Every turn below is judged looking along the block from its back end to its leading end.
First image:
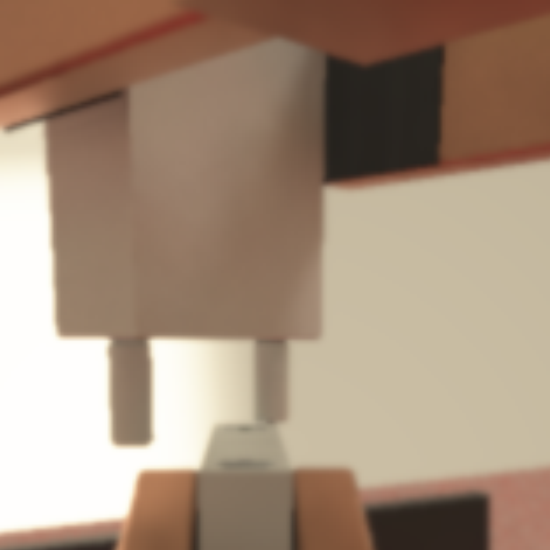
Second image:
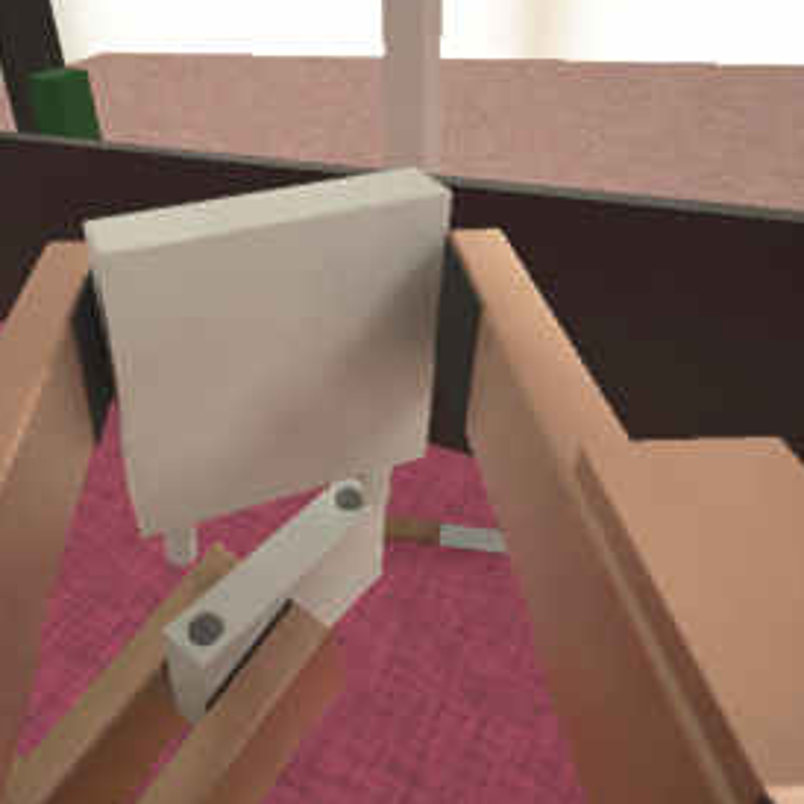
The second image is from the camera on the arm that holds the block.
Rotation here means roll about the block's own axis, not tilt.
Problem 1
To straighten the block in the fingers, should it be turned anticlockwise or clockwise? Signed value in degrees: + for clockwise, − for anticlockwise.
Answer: 20
